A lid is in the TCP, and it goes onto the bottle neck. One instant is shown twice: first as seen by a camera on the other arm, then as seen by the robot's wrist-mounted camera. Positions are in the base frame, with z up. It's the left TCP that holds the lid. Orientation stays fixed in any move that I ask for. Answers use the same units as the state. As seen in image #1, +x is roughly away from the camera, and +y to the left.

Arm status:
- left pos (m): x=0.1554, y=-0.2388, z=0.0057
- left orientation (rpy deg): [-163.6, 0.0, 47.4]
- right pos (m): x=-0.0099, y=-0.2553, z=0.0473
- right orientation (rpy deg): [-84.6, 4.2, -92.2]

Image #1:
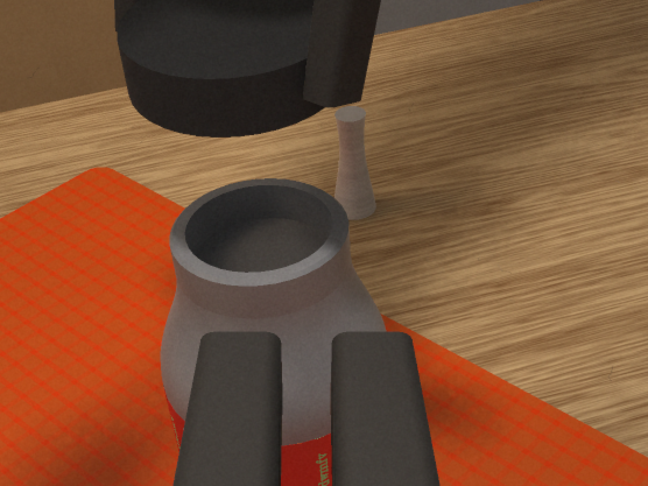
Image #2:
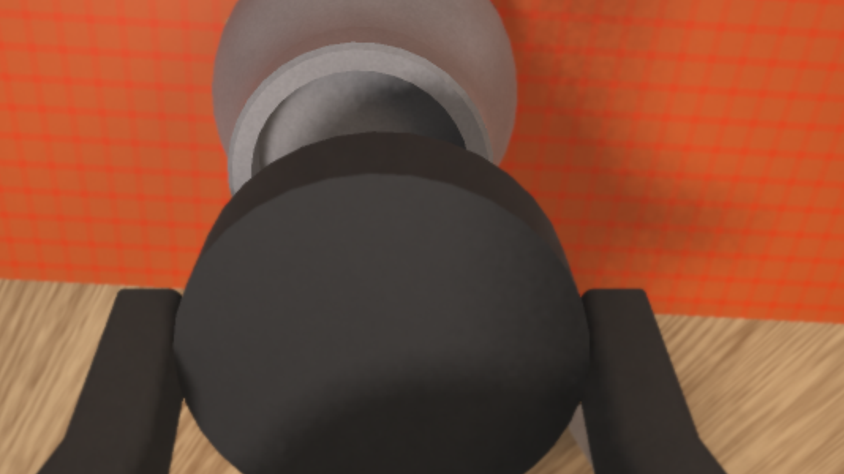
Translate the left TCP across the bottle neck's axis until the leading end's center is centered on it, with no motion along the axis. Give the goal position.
x=0.1498, y=-0.2395, z=0.0057
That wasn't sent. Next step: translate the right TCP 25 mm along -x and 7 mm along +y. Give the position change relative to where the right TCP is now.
x=-0.0250, y=0.0070, z=0.0000
